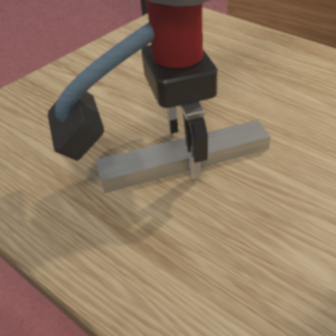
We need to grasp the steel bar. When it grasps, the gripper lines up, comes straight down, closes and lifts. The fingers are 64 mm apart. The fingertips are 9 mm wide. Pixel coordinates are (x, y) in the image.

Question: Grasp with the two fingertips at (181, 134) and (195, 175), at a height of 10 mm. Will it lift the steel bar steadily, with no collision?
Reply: Yes.
